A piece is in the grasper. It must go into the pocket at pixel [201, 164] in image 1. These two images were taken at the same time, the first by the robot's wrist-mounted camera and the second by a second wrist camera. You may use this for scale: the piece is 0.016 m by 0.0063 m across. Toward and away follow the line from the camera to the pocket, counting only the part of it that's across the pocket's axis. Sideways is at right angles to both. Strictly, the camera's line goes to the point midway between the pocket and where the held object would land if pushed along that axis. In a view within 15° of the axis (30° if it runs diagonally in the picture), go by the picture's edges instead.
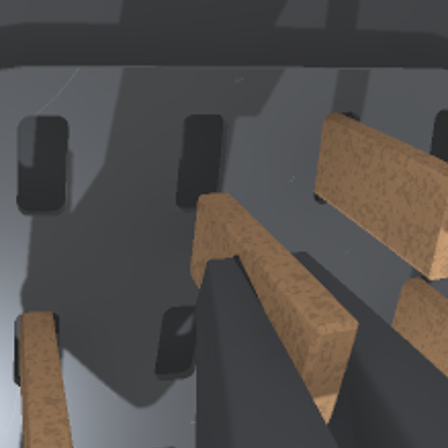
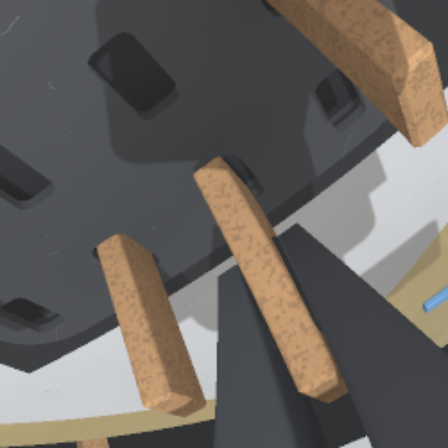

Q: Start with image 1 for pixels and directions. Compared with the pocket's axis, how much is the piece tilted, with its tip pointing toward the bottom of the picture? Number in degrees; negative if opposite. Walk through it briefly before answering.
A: Tip at (209, 233)
30 mm back along its center line: (275, 318)
If it were straight, that would be at (275, 319)
The difference has a component of 1.0 px toward the top of the picture
At about 6.3 px/mm, that's 1.0 / 6.3 = 0.2 mm
Its tail end leans asin(0.2 / 30) = 0° that way
Answer: 0

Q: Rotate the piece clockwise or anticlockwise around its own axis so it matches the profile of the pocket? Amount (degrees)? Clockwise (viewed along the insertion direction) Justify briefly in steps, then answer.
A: Across its tip, its midline runs from (196, 234) to (221, 233)
Matched to the pocket, that would run from (196, 234) to (221, 233)
So it's rolled about 0°
Answer: 0°

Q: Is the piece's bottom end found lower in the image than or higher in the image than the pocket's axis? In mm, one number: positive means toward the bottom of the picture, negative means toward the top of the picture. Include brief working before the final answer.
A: Tip at (209, 233), pocket at (201, 164)
Gap along the axis ≈ 6.3 mm
Pushed straight in, it lands at (198, 220)
Its miss has a component of 56.7 px toward the bottom of the picture
Scale that way ≈ 5.09 px/mm
Offset = 56.7 / 5.09 = 11.1 mm
Answer: 11.1
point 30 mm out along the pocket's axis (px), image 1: (267, 227)
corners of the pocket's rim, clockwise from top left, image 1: (182, 114), (228, 114), (219, 210), (174, 212)
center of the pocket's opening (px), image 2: (234, 183)
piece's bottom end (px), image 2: (222, 181)
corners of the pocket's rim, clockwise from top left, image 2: (198, 176), (233, 150), (266, 190), (234, 213)
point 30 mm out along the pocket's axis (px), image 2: (296, 294)
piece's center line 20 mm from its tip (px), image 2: (266, 261)
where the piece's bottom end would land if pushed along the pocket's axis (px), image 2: (209, 160)
